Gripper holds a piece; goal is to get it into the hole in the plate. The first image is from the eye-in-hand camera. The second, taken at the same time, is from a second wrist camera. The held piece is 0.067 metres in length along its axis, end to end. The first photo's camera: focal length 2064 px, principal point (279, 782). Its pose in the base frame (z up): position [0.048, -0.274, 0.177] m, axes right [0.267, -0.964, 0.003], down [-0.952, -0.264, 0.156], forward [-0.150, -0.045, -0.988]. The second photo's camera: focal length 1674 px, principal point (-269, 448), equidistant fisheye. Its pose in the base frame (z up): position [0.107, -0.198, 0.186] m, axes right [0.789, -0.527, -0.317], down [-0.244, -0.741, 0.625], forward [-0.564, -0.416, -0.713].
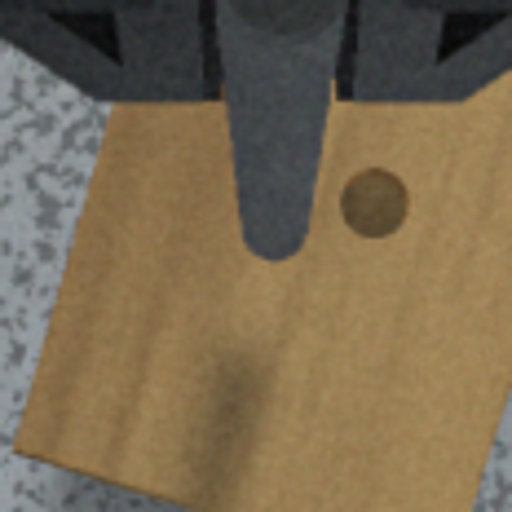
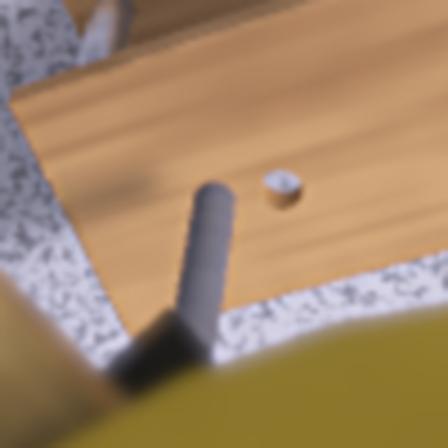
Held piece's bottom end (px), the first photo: (274, 227)
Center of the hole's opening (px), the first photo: (374, 203)
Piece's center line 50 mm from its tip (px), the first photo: (278, 78)
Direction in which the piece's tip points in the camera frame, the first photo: [-0.01, -0.15, 0.99]
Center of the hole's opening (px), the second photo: (280, 190)
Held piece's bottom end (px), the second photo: (215, 198)
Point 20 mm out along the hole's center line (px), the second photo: (269, 299)
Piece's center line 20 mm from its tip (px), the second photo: (196, 313)
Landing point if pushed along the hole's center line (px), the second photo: (221, 157)
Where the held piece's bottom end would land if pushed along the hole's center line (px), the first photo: (274, 241)
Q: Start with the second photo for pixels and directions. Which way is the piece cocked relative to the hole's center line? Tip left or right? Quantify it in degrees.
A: 0°
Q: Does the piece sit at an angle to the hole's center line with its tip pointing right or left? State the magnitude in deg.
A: 0°
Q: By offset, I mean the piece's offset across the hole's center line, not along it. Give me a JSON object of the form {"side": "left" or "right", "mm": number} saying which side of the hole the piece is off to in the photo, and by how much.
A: {"side": "left", "mm": 6.5}
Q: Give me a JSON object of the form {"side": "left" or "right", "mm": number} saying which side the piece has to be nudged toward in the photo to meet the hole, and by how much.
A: {"side": "right", "mm": 6.5}
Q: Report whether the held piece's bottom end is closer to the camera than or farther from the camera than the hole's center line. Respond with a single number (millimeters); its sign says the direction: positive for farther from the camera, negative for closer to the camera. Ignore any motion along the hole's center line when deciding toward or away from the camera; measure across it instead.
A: -2.9
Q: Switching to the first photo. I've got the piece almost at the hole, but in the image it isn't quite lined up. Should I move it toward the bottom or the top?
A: top
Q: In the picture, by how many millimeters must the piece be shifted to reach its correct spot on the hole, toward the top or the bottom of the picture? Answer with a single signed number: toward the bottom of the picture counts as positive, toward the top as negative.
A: -2.5 mm
